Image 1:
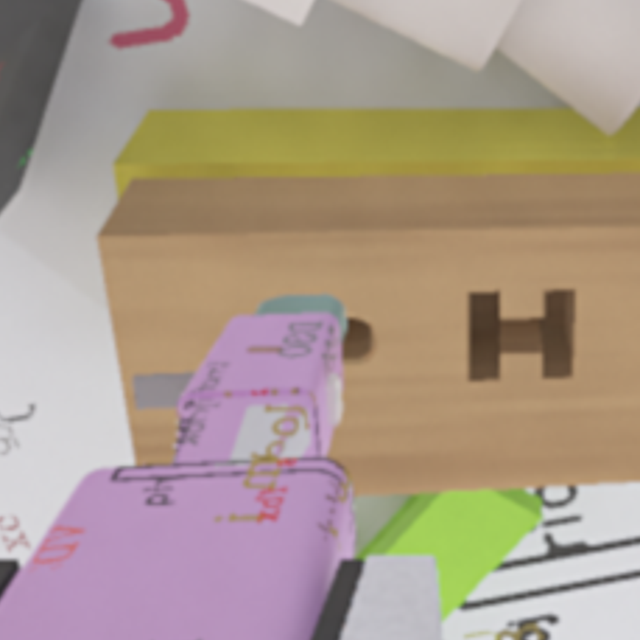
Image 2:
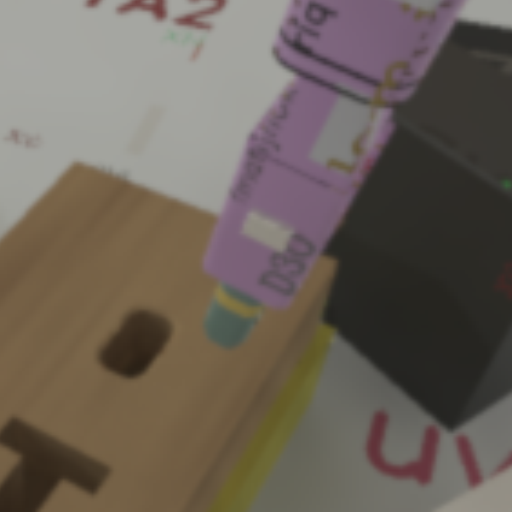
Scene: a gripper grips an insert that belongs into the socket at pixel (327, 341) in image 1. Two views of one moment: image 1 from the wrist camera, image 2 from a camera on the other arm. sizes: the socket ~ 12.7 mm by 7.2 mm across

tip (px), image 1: (305, 309)
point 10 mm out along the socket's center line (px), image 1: (319, 384)
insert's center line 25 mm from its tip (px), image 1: (265, 405)
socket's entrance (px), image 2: (137, 340)
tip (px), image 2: (230, 323)
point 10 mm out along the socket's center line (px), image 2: (140, 294)
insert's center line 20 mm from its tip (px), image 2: (281, 217)
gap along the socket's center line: 11.0 mm
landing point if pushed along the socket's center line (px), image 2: (221, 373)
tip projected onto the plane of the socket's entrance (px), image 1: (315, 266)

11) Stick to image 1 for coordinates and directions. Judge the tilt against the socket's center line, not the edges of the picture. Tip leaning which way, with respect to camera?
Away from the camera.

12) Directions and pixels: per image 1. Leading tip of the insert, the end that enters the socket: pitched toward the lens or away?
Away

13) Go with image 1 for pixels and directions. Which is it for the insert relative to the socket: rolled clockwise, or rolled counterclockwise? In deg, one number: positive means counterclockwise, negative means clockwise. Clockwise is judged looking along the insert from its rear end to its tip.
2

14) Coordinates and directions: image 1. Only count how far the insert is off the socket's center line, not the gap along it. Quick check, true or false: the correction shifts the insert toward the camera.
False

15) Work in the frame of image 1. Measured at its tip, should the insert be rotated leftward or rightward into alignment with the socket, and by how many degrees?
Leftward, 4°

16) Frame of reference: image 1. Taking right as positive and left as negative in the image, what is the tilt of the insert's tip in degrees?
4°

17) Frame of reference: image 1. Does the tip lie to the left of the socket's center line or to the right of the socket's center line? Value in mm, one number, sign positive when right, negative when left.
-3.8

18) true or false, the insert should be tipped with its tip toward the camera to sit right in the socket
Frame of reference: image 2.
true

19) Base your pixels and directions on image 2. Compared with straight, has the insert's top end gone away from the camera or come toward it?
Toward
